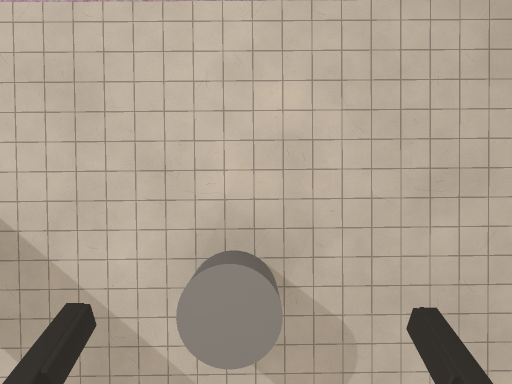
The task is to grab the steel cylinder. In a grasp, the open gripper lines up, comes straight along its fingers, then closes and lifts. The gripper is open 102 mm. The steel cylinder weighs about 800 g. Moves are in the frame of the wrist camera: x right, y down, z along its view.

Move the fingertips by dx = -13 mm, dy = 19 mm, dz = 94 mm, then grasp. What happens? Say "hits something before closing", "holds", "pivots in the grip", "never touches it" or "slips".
holds
